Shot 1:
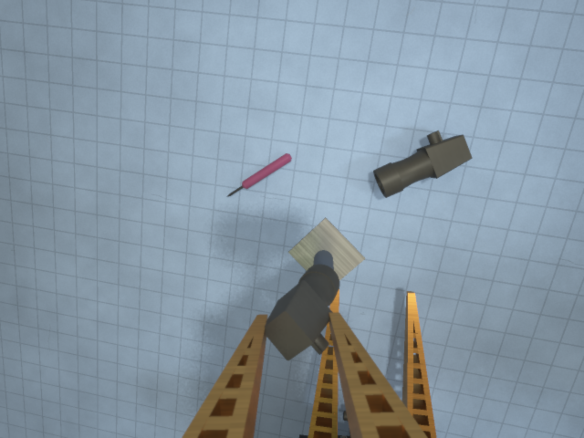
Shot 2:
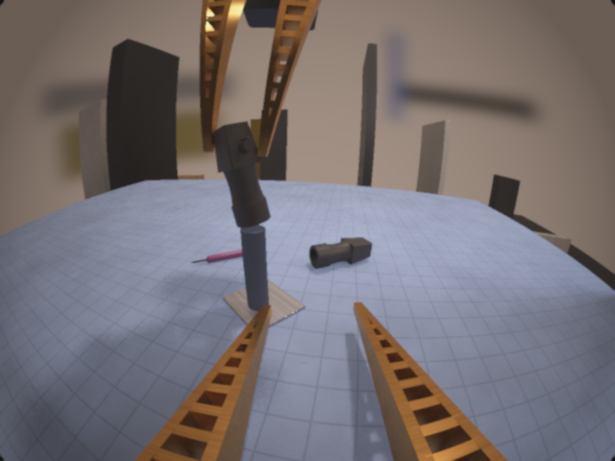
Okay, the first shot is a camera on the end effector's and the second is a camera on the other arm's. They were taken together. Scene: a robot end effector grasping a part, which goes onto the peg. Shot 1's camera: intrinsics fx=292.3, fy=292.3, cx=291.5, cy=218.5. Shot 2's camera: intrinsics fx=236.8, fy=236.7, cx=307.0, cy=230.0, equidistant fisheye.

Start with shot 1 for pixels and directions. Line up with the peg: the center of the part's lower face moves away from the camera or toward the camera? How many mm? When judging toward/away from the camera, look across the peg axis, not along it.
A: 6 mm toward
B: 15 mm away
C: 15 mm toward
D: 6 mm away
D
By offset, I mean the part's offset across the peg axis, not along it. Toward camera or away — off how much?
6 mm toward the camera.
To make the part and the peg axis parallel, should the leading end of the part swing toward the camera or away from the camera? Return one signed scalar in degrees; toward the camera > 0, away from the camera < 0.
0
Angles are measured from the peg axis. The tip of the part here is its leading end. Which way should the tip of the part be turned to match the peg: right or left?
Left
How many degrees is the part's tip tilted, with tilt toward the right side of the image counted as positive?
13°
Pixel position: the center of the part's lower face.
(321, 281)
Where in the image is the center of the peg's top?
(322, 289)
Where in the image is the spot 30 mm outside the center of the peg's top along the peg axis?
(322, 318)
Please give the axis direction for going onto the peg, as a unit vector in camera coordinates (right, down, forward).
[0.11, -0.19, 0.97]
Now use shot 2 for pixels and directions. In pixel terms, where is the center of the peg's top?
(252, 228)
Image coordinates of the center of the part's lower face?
(253, 221)
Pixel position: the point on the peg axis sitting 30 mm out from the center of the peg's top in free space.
(251, 171)
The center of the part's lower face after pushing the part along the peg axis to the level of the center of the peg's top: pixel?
(254, 225)
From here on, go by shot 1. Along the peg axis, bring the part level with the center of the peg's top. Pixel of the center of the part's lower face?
(321, 279)
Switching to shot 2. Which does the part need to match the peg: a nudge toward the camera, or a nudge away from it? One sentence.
It needs a nudge toward the camera.
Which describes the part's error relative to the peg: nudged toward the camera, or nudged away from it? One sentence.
It's nudged away from the camera.
